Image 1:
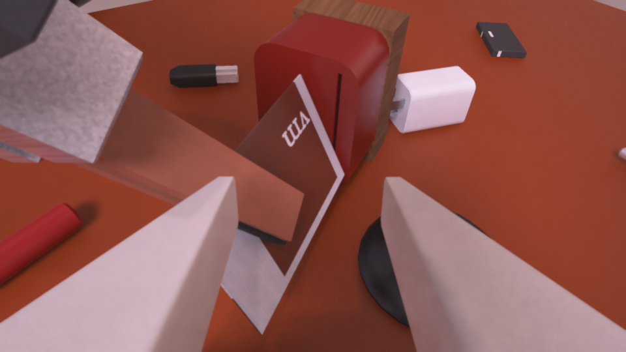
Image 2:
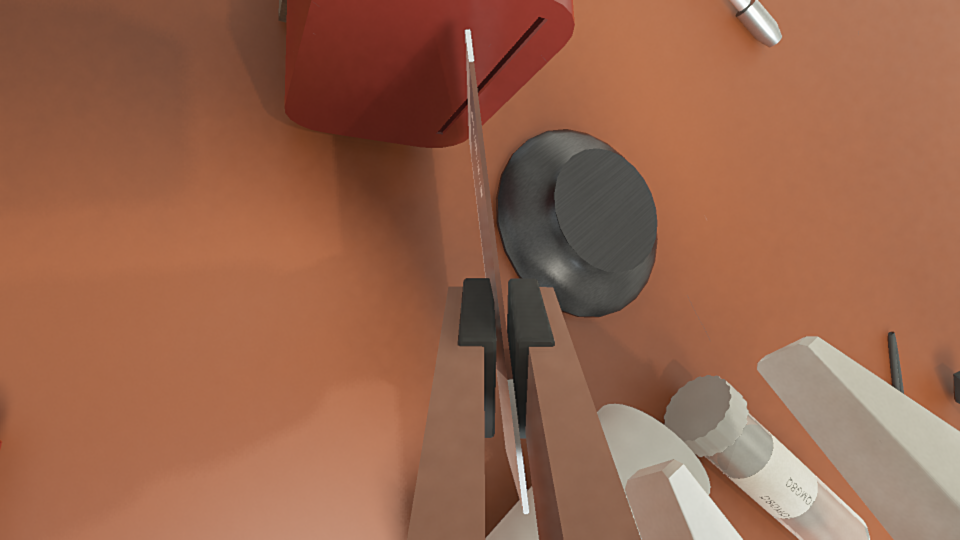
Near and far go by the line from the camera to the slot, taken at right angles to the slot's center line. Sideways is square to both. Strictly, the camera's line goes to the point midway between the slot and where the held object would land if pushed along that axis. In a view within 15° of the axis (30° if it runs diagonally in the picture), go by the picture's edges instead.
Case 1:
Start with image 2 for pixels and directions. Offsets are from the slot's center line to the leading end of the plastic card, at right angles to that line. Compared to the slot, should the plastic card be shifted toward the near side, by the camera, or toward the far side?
Toward the far side, 2.8 mm.
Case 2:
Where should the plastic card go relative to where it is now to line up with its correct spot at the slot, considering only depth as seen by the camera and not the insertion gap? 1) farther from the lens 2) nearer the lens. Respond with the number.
1
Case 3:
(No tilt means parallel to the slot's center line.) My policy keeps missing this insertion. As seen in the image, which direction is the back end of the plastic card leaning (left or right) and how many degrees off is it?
Right, 4 degrees
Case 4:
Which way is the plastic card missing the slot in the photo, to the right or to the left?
It's missing it to the left.
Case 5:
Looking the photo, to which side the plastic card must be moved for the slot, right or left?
Right
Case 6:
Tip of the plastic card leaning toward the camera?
Yes
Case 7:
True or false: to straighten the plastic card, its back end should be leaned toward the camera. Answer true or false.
true
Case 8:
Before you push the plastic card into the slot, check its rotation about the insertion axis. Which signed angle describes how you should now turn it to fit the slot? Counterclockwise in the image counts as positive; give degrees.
-26°
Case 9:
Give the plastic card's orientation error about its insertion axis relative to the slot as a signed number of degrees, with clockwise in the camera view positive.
-26°
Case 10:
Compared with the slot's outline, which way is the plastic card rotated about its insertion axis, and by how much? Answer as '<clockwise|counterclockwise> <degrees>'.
counterclockwise 26
